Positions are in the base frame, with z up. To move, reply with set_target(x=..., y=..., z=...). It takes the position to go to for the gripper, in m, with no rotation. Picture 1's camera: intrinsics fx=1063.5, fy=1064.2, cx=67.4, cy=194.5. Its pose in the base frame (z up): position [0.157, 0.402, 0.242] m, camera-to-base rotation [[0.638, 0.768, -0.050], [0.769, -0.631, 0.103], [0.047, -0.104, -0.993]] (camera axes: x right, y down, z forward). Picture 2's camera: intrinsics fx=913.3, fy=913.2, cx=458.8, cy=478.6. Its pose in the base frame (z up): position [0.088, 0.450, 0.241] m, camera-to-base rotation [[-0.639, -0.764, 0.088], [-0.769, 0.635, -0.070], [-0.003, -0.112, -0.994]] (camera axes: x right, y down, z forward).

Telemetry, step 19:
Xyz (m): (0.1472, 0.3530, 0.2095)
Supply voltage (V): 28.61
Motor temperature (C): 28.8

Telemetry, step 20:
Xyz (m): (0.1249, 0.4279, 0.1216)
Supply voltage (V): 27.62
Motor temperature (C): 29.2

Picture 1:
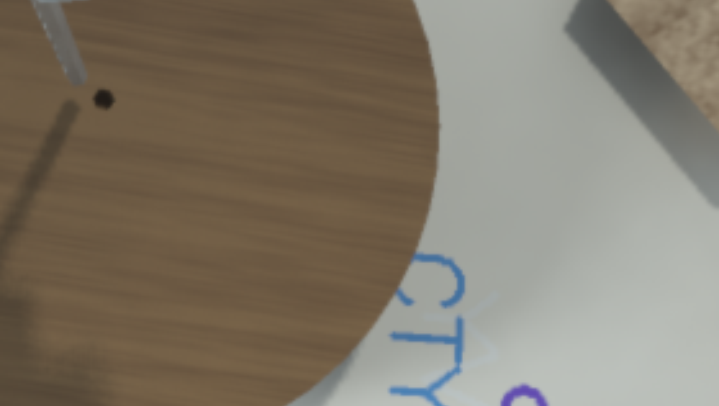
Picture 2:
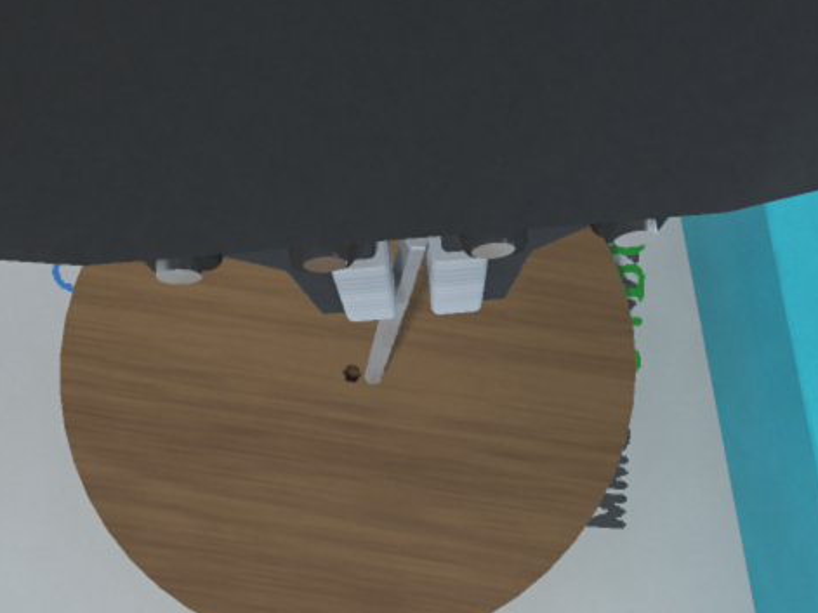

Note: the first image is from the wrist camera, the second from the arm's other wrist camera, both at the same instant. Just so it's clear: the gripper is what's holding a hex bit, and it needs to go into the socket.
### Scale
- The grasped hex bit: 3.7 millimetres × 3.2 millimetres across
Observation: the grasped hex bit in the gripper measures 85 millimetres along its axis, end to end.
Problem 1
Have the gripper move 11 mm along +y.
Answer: set_target(x=0.1249, y=0.4389, z=0.1216)
